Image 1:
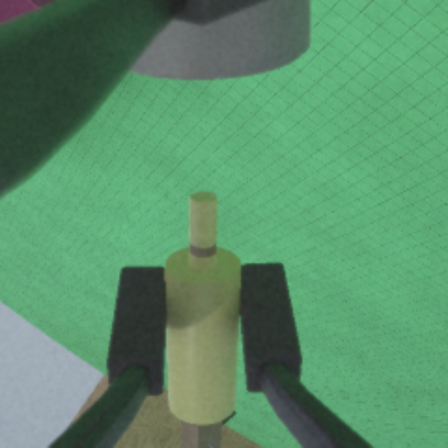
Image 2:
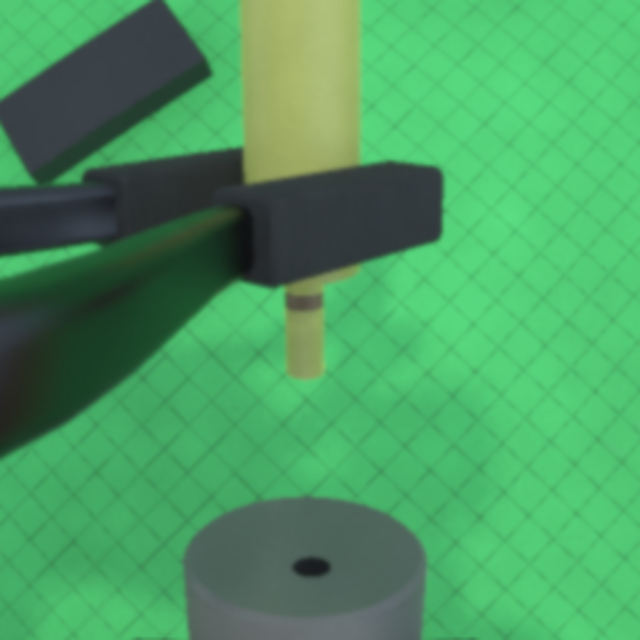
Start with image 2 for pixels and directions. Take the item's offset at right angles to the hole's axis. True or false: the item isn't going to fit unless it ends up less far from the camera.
True

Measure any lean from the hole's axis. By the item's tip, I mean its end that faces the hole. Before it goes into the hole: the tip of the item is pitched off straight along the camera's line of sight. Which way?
Away from the lens

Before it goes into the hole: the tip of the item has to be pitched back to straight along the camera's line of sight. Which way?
Toward the lens

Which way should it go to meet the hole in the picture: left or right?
Right

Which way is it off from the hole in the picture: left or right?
Left

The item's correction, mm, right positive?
1 mm
